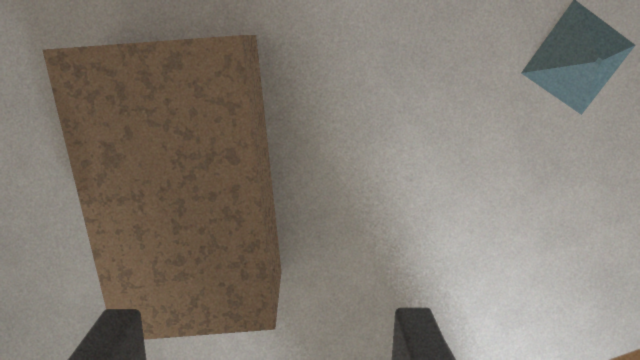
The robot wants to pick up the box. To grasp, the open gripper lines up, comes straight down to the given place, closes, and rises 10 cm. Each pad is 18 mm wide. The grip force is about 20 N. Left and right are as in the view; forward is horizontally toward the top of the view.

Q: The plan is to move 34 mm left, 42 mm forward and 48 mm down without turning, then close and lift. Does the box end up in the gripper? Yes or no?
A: Yes

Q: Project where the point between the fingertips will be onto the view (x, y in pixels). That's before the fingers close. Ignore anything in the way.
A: (180, 154)

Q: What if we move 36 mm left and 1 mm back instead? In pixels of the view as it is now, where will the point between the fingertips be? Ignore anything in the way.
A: (141, 344)

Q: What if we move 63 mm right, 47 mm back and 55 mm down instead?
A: (429, 347)

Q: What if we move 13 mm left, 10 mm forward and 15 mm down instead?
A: (228, 282)
